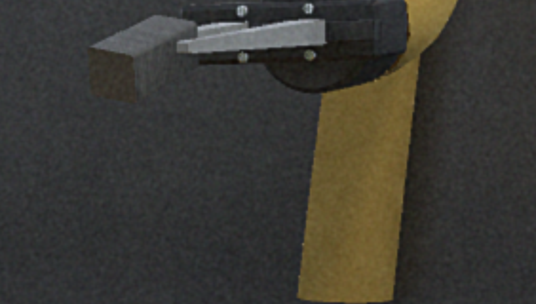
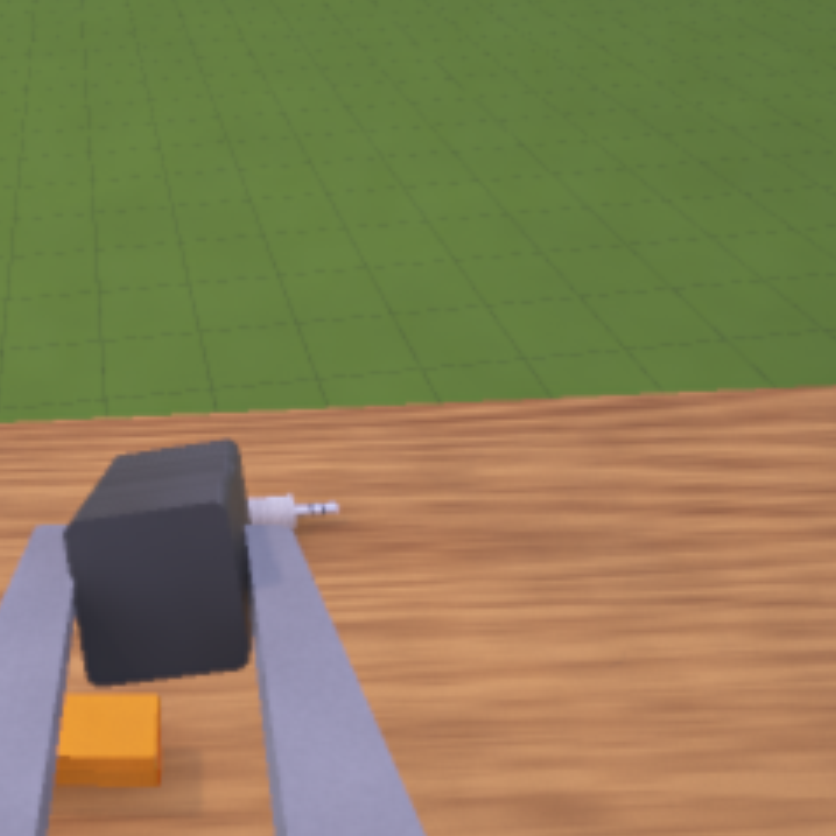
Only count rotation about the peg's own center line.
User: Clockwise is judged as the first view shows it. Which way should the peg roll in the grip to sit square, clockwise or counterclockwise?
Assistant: Counterclockwise
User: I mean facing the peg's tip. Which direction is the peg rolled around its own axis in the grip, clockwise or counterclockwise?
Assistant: Clockwise
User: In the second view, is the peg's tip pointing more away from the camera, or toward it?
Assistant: Away
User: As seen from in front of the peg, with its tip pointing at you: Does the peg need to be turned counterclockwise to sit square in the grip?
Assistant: Yes
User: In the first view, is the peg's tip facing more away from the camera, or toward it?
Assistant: Toward
